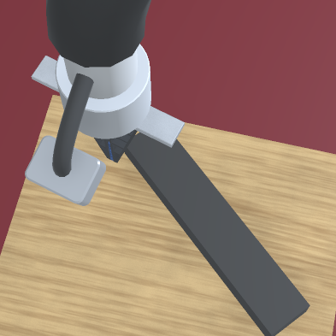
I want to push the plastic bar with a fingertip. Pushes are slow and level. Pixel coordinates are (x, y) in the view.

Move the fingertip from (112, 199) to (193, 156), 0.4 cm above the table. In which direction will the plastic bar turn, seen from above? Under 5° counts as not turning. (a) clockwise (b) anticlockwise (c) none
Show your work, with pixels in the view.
In the view, it goes mostly right.
The center of mass is at (212, 225).
The push's line passes above the center of mass.
Pushing right, above the center of mass, turns it clockwise.
Answer: a
